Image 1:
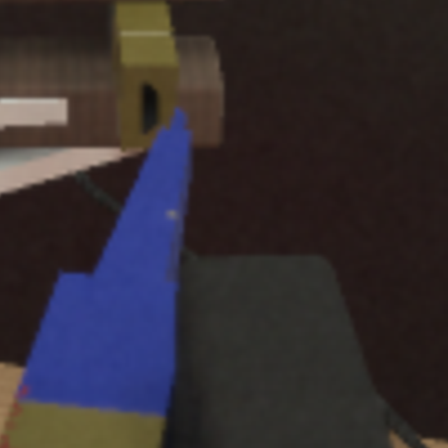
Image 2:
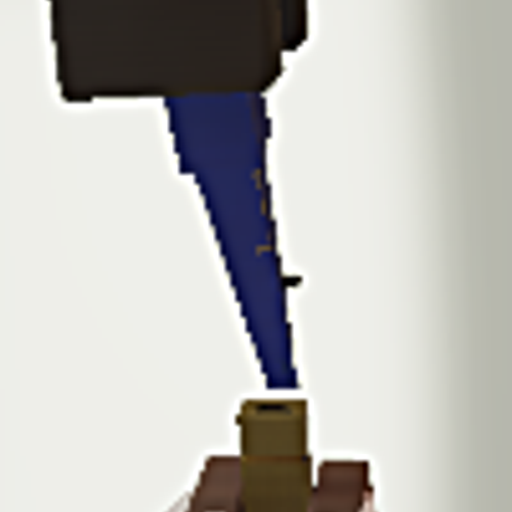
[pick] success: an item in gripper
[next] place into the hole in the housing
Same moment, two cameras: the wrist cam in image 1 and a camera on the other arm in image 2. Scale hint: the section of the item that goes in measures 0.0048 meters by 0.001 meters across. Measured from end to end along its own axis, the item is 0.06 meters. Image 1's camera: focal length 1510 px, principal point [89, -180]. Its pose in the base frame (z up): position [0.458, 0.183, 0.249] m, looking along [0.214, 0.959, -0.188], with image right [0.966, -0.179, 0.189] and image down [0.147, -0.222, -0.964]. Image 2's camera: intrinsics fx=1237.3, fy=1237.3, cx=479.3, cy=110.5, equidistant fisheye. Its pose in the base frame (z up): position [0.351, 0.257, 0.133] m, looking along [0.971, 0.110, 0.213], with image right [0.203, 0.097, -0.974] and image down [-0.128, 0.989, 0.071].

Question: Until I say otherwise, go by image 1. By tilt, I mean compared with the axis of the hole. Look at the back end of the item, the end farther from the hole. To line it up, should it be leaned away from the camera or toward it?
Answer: Away

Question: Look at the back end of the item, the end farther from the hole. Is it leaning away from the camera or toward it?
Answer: Toward it

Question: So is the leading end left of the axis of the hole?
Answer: No

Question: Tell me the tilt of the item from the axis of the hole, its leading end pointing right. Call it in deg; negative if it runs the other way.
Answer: +10

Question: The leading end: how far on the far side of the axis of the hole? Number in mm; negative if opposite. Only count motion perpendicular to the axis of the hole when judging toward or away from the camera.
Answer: +2
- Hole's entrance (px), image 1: [149, 108]
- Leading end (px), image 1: [181, 130]
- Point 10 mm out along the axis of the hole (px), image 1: [158, 165]
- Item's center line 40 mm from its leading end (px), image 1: [117, 370]
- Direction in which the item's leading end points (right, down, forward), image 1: [0.17, -0.21, 0.96]
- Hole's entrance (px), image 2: [272, 408]
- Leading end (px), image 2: [284, 387]
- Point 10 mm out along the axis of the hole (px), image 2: [267, 341]
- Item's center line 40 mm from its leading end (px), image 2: [222, 128]
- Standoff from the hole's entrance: 2 mm
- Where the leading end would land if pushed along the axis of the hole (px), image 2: [285, 398]
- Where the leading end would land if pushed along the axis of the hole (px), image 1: [179, 121]
